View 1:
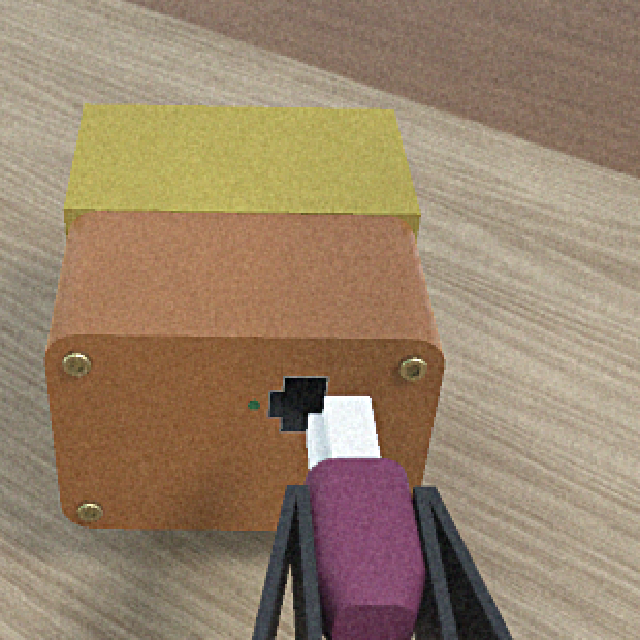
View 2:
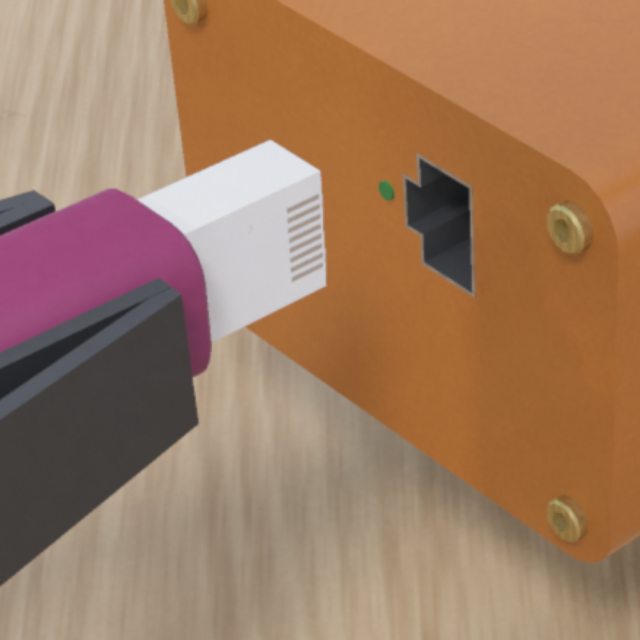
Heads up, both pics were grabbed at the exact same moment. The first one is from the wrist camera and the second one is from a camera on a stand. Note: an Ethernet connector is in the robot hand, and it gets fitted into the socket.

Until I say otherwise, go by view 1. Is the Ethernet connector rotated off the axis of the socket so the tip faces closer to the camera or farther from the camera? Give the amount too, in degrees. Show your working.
If it were straight, the Ethernet connector would be seen about 42° from end-on
It's seen about 40° from end-on
Its tail end leans 42 - 40 = 2° closer to the camera, so its tip points farther from the camera
Answer: 2° farther
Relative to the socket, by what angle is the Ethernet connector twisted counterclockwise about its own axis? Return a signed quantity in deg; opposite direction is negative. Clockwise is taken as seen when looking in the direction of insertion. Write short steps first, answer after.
Across its tip, its midline runs from (314, 425) to (372, 426)
Matched to the socket, that would run from (314, 425) to (372, 426)
So it's rolled about 0°
Answer: 0
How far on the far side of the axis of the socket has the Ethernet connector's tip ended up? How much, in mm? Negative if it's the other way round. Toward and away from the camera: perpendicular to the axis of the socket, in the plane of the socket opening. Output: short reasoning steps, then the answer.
View 1: tip at (343, 425), socket at (303, 404)
View 2: tip at (300, 212), socket at (446, 226)
Let g be the gap along the axis, d the offset away from view 1's camera, and s the offset to the right in view 1
s ≈ 6.0 mm
In view 1 it looks 3.7 mm out along the axis: 0.65 g + 0.76 d - 0.02 s = 3.7
In view 2 it looks -6.8 mm across the axis (down is positive): 0.84 d + 0.55 s = -6.8
Solving: g = 19.9 mm, d = -12.0 mm
Answer: -12.0
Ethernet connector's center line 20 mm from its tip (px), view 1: (356, 519)
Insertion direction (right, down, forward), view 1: [-0.01, -0.68, 0.73]
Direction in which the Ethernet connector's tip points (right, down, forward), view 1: [-0.01, -0.66, 0.75]
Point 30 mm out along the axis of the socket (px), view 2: (195, 359)
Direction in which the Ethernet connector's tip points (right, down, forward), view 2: [0.71, -0.45, 0.54]
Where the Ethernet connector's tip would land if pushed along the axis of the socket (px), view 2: (471, 126)
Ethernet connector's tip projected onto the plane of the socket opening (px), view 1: (333, 345)
